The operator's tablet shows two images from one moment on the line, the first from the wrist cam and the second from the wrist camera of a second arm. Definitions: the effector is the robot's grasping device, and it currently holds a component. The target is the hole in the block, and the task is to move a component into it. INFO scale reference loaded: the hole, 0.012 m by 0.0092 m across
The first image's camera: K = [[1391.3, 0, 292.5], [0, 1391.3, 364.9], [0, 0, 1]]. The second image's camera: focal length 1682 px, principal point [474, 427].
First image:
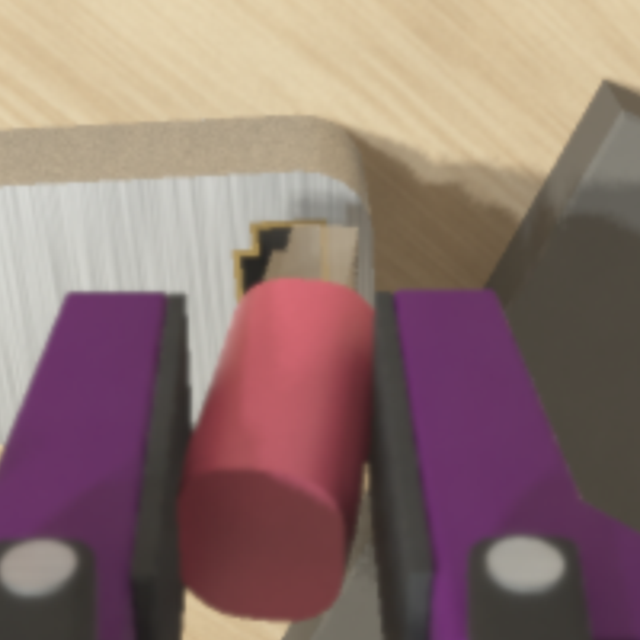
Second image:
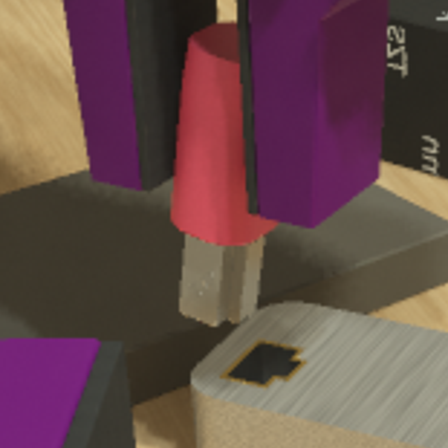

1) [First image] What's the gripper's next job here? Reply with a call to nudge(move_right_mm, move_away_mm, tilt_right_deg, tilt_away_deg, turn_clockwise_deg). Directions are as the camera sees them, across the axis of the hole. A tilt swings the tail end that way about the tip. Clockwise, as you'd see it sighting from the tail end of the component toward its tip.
nudge(-3.8, 6.4, 9, -3, -3)
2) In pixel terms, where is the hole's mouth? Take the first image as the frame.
[291, 274]
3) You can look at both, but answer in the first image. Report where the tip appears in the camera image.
[326, 273]
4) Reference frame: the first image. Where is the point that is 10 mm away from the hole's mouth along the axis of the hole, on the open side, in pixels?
[291, 316]
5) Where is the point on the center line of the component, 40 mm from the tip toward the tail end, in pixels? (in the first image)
[266, 519]
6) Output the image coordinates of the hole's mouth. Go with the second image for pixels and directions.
[262, 363]
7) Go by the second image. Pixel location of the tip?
[216, 306]
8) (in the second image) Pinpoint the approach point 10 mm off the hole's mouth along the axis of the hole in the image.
[259, 308]
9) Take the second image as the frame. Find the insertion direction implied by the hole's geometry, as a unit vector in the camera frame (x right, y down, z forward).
[-0.02, 0.84, 0.54]
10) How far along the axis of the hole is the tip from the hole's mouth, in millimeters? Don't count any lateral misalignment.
13 mm
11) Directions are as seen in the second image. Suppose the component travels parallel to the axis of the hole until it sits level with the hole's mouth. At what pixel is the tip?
[222, 377]
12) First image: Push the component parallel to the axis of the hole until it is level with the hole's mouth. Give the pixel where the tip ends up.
[322, 222]
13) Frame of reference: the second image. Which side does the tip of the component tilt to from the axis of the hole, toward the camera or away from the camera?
Away
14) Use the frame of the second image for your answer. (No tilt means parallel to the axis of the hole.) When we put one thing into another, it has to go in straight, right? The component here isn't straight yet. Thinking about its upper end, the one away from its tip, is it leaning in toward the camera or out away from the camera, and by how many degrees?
In toward the camera, 2 degrees.
